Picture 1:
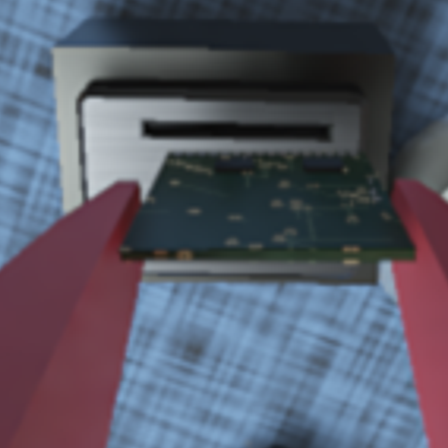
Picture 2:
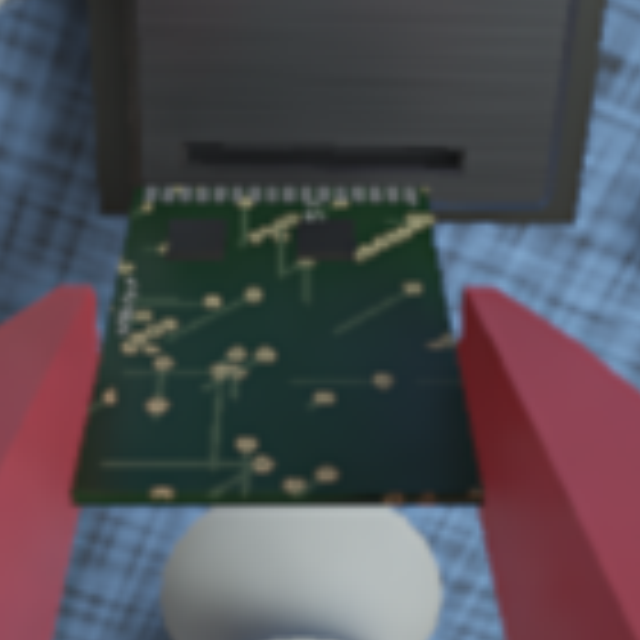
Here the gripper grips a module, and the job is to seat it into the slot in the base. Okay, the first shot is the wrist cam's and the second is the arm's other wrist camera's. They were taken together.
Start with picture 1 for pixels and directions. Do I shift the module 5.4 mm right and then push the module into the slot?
Not yet. That move goes the wrong way. Tilt the module's rear end 6° away from the camera, pivoting on its leading end. Shift the module 5.4 mm left. Then slide it straight in.
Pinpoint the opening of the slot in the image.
[237, 131]
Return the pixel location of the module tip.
[265, 155]
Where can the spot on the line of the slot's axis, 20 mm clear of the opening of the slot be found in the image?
[233, 164]
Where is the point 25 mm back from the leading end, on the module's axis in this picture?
[266, 190]
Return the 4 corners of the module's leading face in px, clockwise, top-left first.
[167, 151], [363, 150], [363, 160], [168, 160]
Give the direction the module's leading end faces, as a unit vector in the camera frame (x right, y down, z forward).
[-0.01, -0.29, 0.96]
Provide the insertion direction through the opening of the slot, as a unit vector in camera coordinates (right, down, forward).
[0.00, -0.38, 0.93]
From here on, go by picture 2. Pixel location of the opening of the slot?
[322, 158]
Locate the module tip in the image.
[280, 192]
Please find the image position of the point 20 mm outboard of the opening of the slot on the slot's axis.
[327, 219]
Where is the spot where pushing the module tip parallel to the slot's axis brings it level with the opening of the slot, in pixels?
[280, 153]
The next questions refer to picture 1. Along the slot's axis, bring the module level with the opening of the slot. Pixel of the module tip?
[265, 134]
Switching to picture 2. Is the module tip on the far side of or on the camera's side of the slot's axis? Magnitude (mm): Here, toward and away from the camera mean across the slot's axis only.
0.9 mm to the camera's side
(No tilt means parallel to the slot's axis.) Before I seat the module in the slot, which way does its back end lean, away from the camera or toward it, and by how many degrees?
Away from the camera, by 6 degrees.
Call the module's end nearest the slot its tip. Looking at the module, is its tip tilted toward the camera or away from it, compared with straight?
toward
